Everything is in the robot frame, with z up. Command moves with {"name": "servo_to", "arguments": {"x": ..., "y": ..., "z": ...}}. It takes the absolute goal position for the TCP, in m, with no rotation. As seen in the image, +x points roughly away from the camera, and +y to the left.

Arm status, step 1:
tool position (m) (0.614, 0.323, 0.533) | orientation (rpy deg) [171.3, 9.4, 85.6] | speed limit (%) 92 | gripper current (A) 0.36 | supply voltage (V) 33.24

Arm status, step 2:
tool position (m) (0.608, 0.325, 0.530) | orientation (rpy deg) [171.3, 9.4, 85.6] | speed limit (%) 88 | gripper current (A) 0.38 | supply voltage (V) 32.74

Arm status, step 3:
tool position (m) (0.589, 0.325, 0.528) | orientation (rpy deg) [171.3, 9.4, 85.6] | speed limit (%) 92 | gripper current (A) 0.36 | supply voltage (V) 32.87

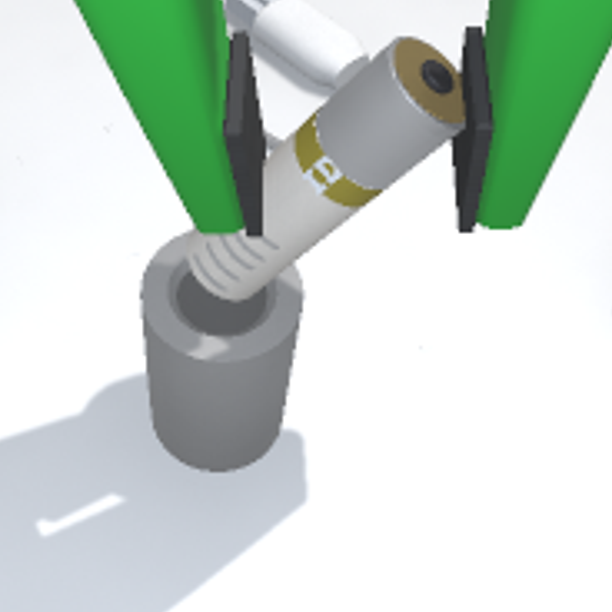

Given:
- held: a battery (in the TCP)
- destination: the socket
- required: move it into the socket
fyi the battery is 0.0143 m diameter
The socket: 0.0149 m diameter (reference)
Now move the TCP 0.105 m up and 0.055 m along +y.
{"name": "servo_to", "arguments": {"x": 0.589, "y": 0.380, "z": 0.633}}
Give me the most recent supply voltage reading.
32.87 V
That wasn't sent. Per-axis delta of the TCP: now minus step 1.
(-0.025, 0.002, -0.005)
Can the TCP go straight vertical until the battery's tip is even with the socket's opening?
{"name": "servo_to", "arguments": {"x": 0.589, "y": 0.325, "z": 0.523}}
